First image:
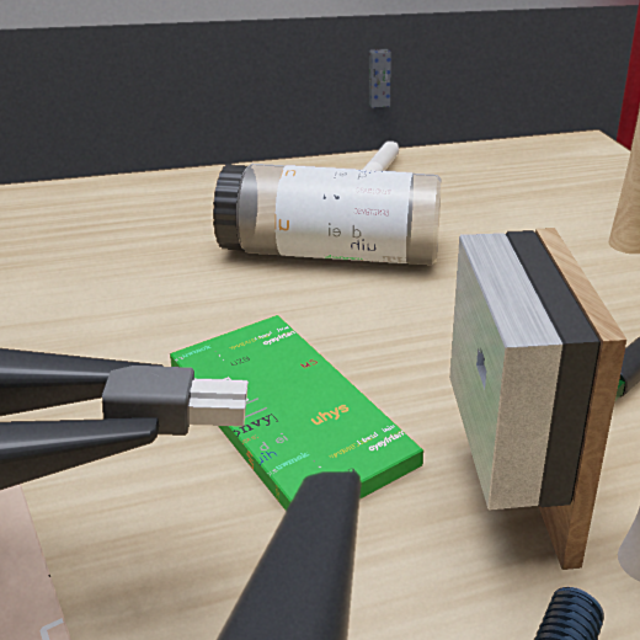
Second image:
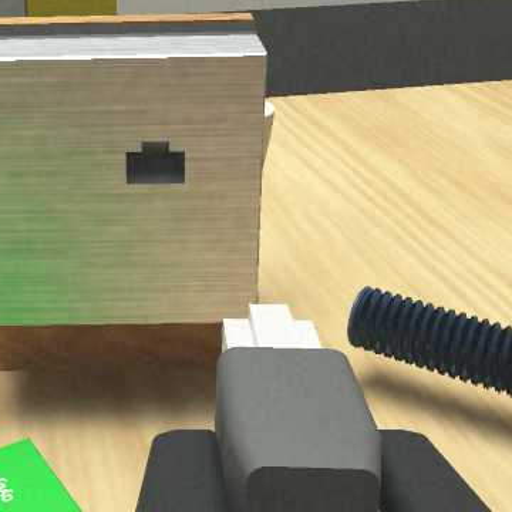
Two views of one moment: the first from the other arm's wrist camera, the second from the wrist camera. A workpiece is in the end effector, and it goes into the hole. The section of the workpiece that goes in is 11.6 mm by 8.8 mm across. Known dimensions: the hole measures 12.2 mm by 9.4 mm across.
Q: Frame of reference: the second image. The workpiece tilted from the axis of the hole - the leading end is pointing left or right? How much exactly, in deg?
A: 1 degree right

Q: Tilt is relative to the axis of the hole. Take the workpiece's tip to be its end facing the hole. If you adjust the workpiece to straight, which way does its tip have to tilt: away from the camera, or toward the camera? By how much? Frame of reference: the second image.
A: Toward the camera, 6 degrees

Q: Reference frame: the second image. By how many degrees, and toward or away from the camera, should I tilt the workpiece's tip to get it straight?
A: 6 degrees, toward the camera.

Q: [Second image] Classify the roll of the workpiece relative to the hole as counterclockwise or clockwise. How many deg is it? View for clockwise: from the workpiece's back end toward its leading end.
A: 1 degree clockwise

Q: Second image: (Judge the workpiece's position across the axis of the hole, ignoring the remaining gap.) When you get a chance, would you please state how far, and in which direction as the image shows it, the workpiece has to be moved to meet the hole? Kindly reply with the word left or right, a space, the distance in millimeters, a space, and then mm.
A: left 12.8 mm

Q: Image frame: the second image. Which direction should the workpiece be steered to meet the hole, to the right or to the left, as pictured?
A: It should be steered to the left.

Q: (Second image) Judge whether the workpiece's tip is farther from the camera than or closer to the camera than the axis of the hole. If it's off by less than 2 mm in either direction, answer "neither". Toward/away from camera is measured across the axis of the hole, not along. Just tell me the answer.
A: neither
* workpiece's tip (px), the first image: (245, 403)
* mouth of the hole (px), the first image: (481, 368)
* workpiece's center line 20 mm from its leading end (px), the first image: (172, 400)
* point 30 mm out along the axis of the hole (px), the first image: (385, 374)
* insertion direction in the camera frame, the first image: [0.99, -0.04, 0.15]
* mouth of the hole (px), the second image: (155, 167)
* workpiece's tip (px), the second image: (266, 341)
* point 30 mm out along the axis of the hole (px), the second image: (160, 230)
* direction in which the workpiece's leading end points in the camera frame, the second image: [0.05, -0.27, 0.96]
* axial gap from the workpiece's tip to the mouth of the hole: 70.8 mm
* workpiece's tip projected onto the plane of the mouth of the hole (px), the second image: (216, 154)
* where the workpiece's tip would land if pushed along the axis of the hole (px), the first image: (491, 386)

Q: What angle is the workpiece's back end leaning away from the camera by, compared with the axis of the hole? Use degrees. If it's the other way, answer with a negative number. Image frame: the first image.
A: -2

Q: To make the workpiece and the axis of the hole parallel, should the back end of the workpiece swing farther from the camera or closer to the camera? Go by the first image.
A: farther
